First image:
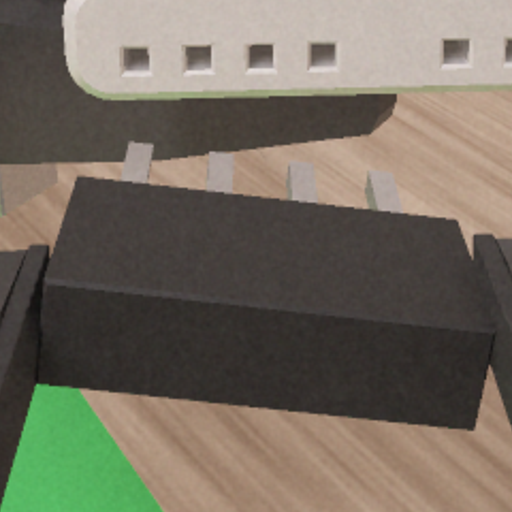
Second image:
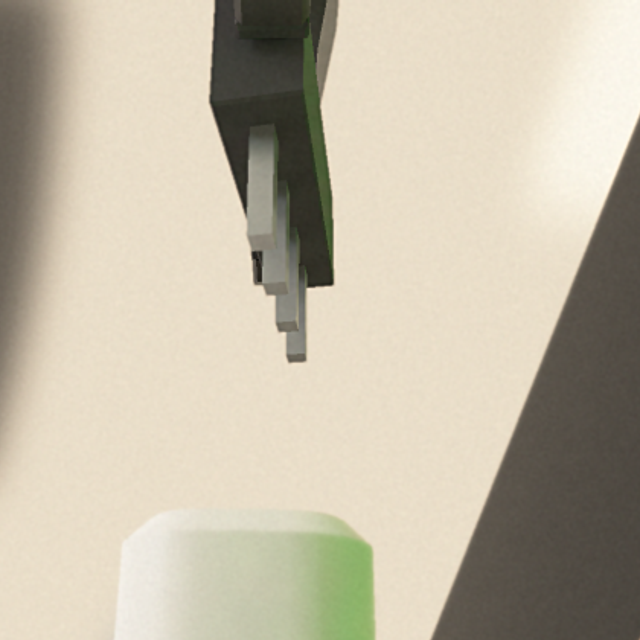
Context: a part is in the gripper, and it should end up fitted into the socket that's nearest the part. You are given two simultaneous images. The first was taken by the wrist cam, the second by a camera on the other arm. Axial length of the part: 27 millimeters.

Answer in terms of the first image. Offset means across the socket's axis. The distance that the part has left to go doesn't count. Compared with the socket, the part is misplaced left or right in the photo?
Right
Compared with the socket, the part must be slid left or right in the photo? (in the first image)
Left
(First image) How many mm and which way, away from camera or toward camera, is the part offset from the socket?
1 mm toward the camera.
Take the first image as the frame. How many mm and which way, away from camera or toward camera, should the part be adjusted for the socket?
1 mm away from the camera.
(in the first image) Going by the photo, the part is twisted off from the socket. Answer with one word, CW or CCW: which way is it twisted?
CW
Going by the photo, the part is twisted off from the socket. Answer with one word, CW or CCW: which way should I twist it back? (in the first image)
CCW
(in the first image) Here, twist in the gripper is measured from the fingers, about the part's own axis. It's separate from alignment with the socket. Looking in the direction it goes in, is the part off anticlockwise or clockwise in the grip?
clockwise
